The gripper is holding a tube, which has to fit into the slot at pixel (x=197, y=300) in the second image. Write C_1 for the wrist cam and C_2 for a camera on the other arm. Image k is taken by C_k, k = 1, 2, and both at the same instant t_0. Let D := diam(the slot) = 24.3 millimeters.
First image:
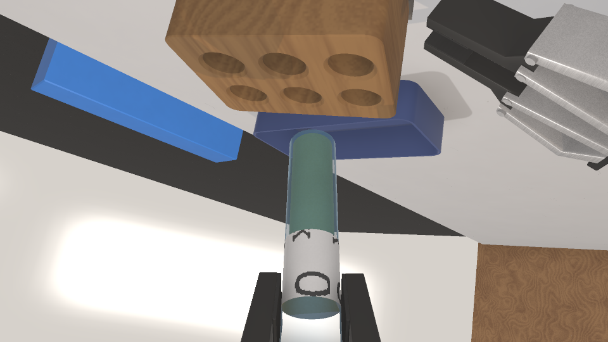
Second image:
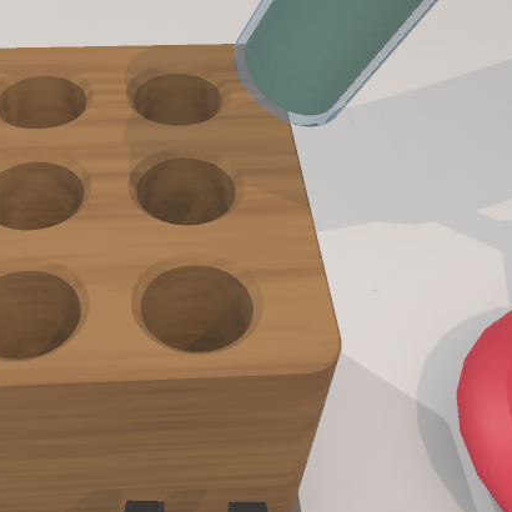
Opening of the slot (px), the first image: (350, 68)
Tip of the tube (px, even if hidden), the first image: (312, 143)
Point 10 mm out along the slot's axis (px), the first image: (347, 85)
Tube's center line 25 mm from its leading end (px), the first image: (312, 186)
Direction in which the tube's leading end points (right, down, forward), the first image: [0.02, -0.78, 0.62]
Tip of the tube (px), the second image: (287, 77)
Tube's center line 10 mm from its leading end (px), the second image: (318, 36)
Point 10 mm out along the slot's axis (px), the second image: (198, 268)
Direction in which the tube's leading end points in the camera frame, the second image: [-0.37, 0.38, 0.85]
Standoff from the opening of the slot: 48.3 mm
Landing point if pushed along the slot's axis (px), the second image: (260, 269)
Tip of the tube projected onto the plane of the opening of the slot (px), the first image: (328, 52)

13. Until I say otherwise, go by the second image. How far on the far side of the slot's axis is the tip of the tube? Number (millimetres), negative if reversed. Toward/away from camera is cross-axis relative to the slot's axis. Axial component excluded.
10.5

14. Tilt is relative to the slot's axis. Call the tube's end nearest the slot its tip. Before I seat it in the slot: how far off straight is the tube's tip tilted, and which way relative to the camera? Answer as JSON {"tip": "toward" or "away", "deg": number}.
{"tip": "away", "deg": 11.3}

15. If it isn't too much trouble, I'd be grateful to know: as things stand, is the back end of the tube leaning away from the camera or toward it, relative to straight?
Toward

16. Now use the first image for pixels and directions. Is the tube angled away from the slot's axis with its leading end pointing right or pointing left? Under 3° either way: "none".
Left
